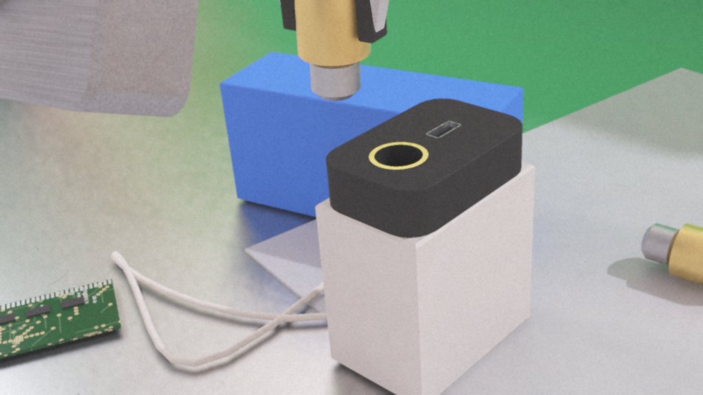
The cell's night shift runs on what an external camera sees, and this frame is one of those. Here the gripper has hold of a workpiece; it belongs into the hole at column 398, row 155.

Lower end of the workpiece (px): x=336, y=93
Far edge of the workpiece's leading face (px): x=336, y=86
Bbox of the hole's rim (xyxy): [374, 144, 423, 166]
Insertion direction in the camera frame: [0.07, 0.87, 0.49]
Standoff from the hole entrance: 23 mm
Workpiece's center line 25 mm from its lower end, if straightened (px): x=329, y=16
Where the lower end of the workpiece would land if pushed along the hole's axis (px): x=341, y=159
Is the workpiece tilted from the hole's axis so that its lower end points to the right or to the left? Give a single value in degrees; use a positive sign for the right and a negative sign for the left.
-2
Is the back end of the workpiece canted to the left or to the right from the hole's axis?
Right
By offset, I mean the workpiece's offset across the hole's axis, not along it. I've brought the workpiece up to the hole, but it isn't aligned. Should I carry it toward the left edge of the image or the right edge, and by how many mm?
The right edge, 19 mm
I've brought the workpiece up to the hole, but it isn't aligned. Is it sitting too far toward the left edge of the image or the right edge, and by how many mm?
The left edge, 19 mm
